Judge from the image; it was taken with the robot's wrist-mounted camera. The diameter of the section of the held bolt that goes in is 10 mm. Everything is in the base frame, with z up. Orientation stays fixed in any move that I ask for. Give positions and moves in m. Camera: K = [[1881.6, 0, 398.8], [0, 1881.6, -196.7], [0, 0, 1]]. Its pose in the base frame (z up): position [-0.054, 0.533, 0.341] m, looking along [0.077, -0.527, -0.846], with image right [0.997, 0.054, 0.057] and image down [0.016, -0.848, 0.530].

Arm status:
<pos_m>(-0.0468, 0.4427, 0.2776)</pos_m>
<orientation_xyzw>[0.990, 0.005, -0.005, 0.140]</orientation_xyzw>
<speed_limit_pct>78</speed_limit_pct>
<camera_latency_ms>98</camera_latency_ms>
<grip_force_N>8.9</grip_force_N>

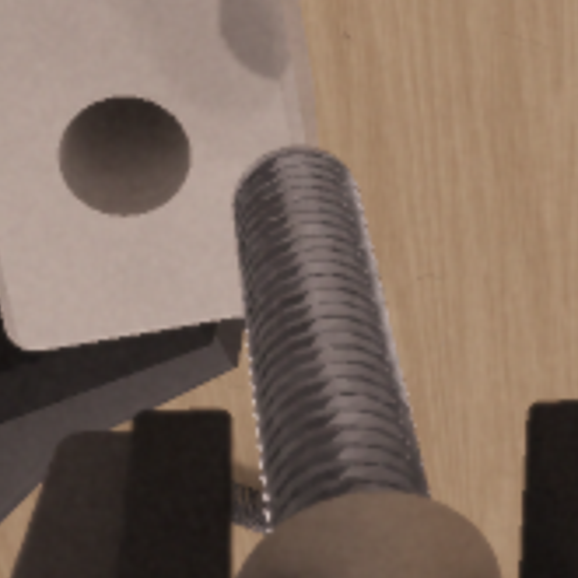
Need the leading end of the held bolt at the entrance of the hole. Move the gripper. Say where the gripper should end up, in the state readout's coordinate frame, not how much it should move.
(-0.0605, 0.4385, 0.2684)
